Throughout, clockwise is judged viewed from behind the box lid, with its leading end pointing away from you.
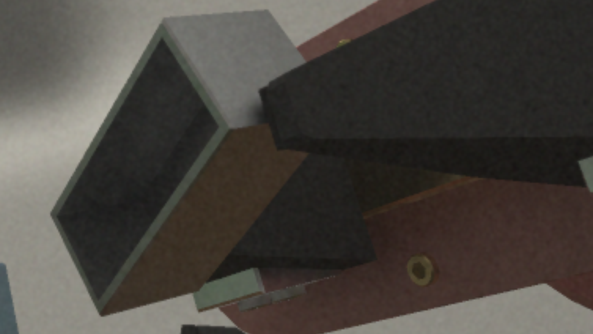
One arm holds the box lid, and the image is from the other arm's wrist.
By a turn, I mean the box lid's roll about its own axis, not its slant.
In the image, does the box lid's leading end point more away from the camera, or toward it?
toward

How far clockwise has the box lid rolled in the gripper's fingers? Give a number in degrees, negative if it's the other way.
21
